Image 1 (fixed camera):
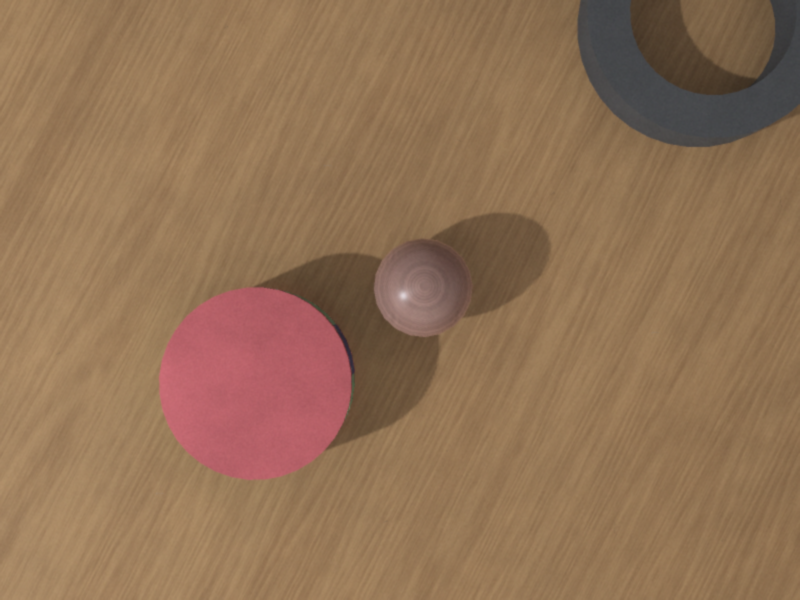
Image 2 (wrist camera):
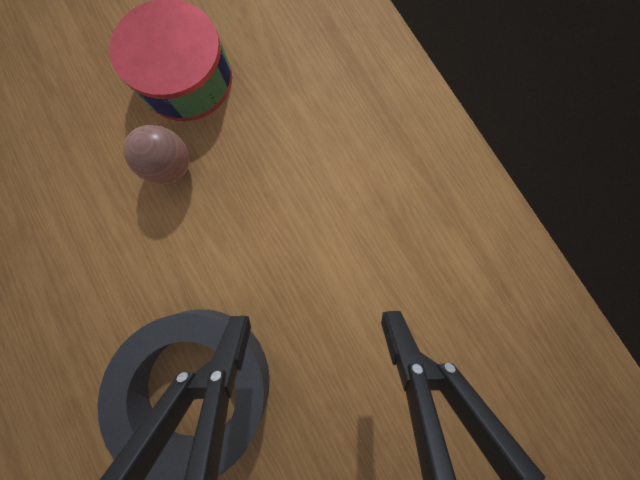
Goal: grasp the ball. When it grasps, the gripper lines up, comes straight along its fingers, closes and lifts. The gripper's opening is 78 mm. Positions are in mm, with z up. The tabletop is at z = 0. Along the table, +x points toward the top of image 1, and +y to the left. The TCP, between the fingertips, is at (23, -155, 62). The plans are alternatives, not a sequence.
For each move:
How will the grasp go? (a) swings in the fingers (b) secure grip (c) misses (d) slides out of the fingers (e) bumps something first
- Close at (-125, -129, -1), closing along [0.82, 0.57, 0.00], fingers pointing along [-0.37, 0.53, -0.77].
e
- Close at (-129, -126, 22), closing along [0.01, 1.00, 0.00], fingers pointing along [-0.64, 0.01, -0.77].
d
